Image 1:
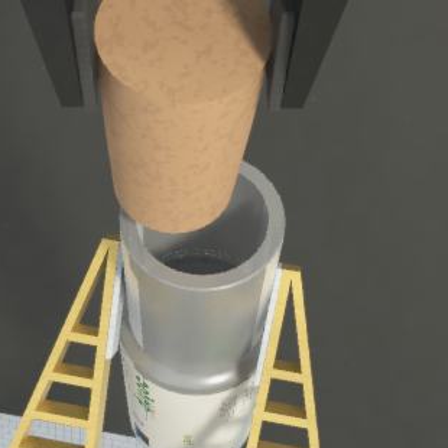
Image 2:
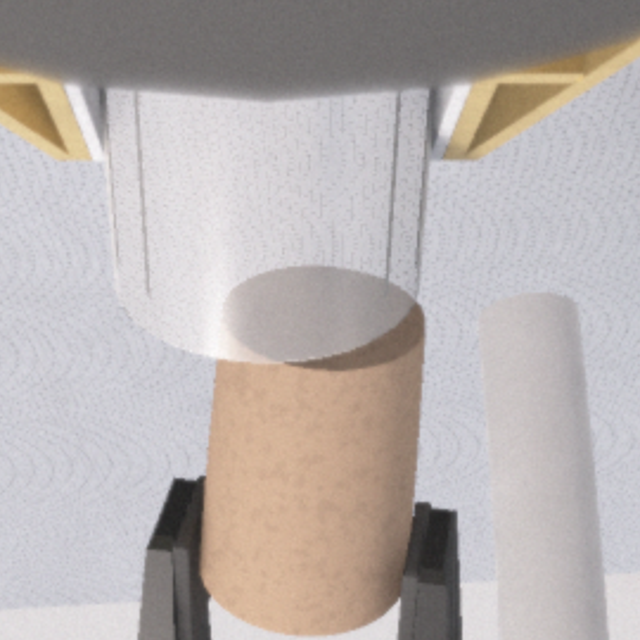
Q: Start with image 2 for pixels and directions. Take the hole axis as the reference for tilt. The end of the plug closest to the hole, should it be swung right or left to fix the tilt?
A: It should be swung left.
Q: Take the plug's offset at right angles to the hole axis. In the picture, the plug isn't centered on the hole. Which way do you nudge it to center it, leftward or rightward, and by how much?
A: Leftward, 6.6 mm
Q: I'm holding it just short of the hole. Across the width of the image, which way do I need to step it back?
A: To the left.
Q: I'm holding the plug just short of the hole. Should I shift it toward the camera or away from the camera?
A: I should shift it toward the camera.
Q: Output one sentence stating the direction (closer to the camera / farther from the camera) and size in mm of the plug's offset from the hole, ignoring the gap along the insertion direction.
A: The plug is 3.1 mm farther from the camera.
